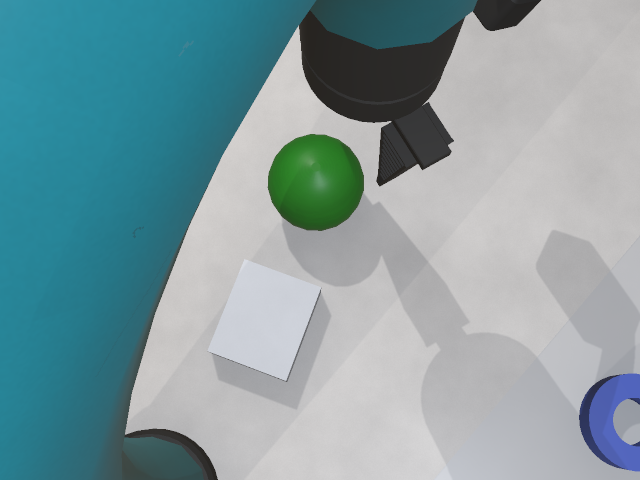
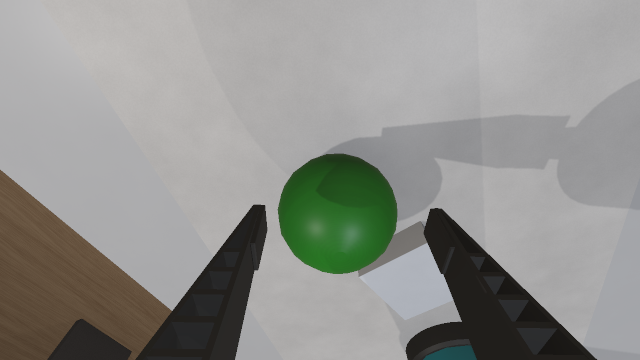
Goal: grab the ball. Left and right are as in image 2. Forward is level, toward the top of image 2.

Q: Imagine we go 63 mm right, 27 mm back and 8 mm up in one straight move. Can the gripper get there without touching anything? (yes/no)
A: yes
